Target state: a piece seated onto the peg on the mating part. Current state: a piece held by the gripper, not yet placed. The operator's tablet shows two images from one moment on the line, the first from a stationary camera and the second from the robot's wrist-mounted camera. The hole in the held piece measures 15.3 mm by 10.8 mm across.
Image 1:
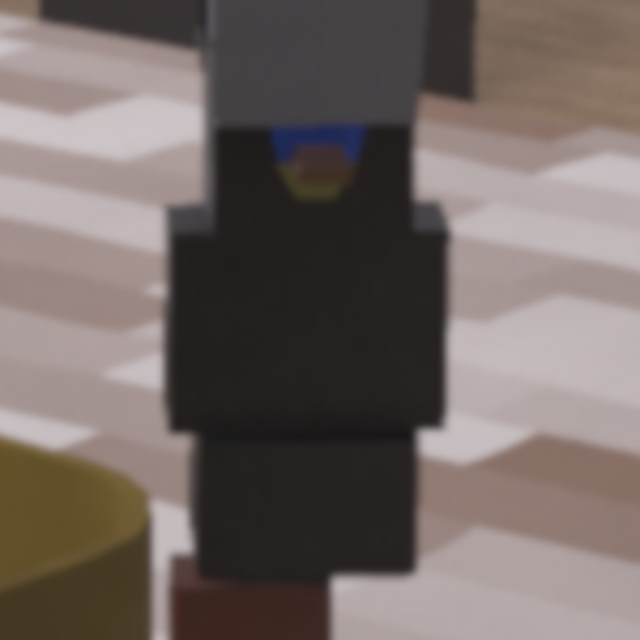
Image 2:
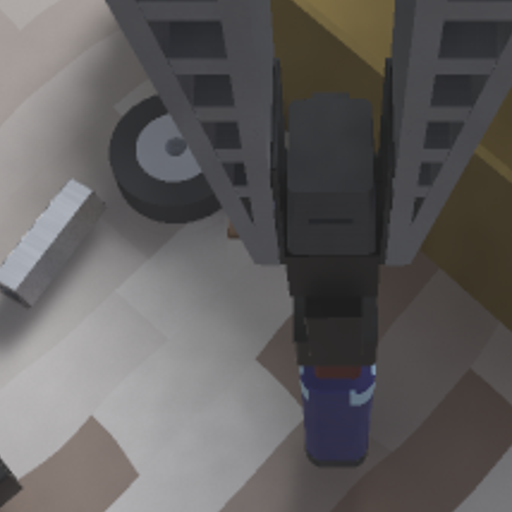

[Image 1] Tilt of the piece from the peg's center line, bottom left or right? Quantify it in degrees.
0°
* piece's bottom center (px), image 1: [301, 550]
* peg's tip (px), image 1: [249, 568]
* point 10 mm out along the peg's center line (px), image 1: [250, 461]
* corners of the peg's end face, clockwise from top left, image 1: [166, 552], [325, 549], [334, 586], [171, 589]
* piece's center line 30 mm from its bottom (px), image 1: [306, 224]
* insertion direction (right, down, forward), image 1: [-0.02, 0.97, 0.24]
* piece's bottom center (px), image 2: [336, 317]
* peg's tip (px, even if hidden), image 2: [338, 298]
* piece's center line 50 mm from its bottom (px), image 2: [331, 189]
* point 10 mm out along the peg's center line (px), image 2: [338, 276]
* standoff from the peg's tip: 2 mm
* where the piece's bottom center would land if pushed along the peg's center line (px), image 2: [336, 320]
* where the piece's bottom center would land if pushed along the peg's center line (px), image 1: [301, 569]
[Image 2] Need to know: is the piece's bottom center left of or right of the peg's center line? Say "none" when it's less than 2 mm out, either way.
none
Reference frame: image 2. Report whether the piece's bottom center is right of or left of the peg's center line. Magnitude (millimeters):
0 mm
